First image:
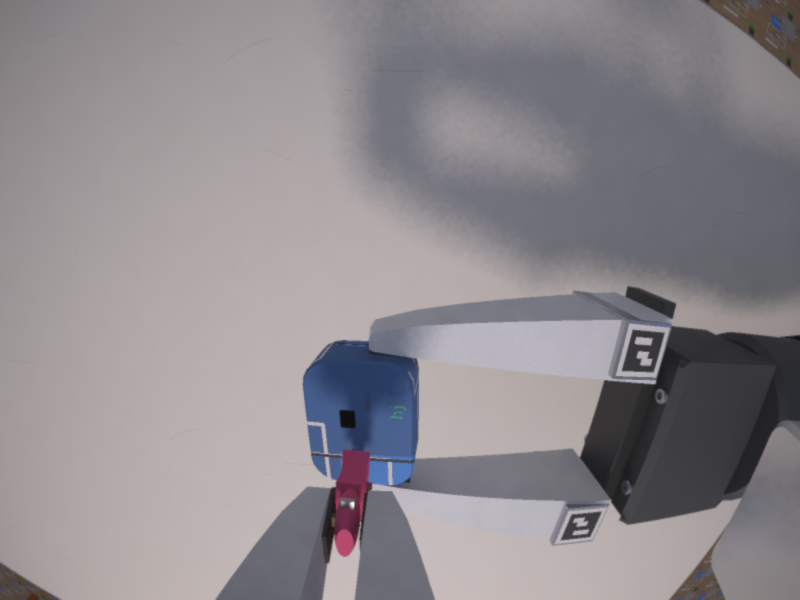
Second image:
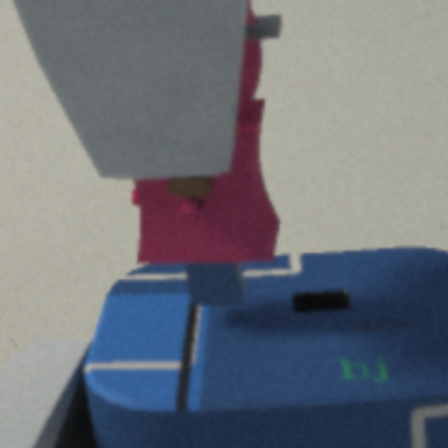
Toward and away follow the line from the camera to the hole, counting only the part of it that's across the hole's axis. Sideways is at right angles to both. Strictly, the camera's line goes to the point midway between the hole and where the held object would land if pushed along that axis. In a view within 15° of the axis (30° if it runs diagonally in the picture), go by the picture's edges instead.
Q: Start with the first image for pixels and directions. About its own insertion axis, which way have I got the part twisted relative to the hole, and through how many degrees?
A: Clockwise, through 6 degrees.

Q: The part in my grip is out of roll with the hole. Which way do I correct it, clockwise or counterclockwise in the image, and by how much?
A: Counterclockwise, by 6°.

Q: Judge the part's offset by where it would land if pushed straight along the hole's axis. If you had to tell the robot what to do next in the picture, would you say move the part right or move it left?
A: I'd say move it left.

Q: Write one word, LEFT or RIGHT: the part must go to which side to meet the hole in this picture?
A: LEFT

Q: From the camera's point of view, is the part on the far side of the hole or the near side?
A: The far side

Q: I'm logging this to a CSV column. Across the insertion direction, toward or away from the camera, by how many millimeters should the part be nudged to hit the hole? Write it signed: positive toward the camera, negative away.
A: 8.2

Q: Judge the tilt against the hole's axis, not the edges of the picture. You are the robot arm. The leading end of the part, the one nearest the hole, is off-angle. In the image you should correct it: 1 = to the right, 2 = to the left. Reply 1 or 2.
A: 1

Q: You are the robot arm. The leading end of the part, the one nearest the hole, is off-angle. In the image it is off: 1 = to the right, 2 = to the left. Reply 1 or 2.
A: 2
